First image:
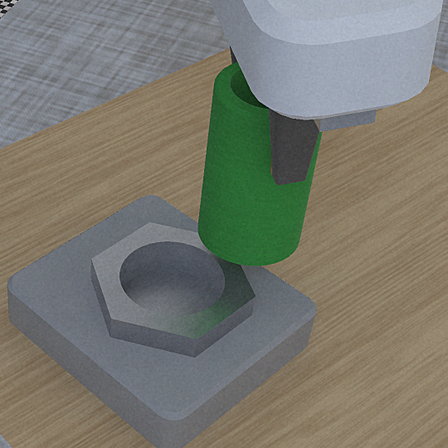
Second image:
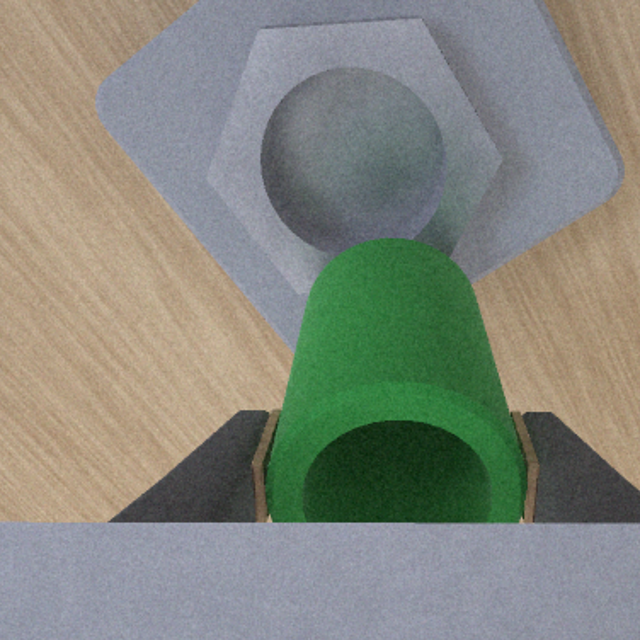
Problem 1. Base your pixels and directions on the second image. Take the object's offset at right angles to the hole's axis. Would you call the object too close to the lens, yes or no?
No
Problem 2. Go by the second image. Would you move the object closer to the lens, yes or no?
Yes
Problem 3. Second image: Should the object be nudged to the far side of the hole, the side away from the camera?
No
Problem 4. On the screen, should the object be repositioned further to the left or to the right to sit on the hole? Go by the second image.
It should be repositioned further to the left.
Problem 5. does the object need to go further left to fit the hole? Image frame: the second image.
yes
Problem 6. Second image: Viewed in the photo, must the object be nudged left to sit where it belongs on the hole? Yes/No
Yes
